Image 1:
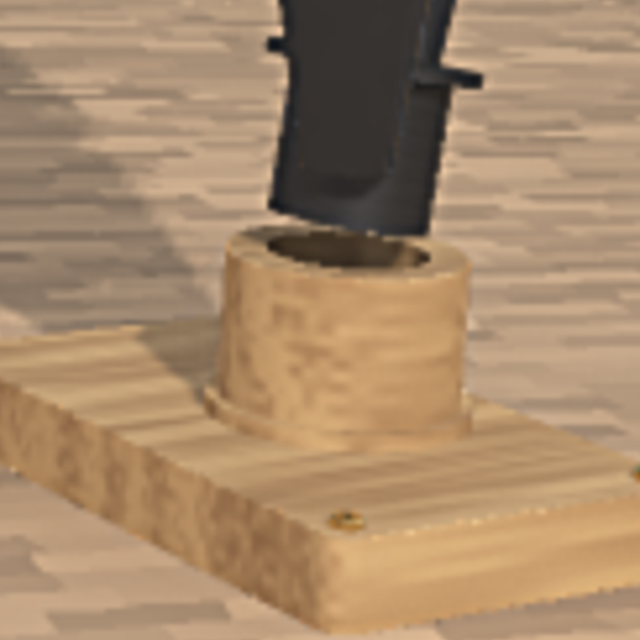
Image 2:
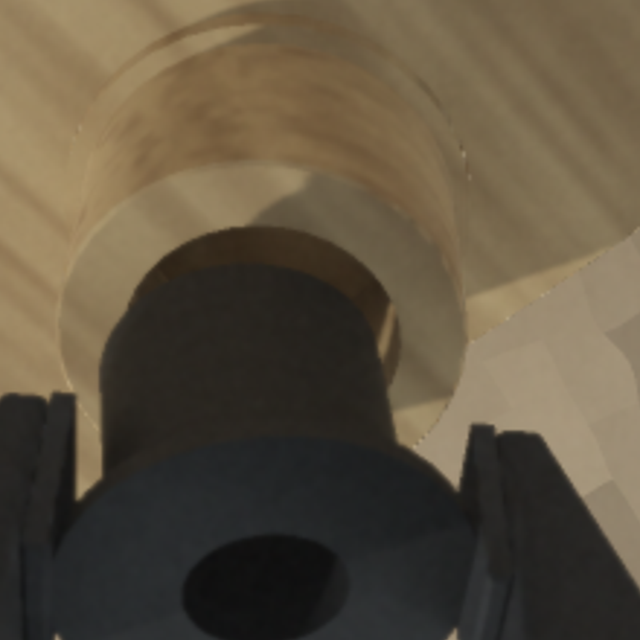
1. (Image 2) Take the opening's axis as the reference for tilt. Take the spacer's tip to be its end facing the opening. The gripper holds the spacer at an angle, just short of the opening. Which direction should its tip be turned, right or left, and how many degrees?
Right, 6.9 degrees
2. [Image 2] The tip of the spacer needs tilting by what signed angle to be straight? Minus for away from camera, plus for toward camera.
-5.1°
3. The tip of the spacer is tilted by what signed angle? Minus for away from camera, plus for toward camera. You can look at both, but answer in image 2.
+5.1°
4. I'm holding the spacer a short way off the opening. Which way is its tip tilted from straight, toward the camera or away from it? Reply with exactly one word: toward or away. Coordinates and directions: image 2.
toward
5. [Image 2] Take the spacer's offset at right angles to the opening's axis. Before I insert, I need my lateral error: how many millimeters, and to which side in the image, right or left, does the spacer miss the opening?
1.9 mm, left
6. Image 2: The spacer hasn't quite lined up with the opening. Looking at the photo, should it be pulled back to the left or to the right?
It should be pulled back to the right.
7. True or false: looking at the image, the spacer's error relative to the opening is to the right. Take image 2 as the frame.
False
